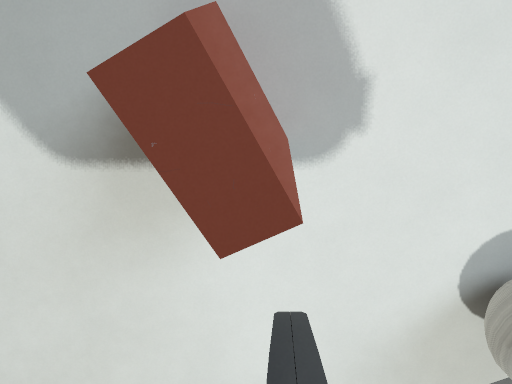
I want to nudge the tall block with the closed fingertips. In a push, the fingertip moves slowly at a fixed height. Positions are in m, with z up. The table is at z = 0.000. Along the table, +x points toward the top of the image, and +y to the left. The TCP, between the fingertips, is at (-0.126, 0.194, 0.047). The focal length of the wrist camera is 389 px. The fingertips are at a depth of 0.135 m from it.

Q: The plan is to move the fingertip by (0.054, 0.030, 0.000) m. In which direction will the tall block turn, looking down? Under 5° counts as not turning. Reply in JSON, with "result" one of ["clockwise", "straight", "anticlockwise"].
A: {"result": "clockwise"}
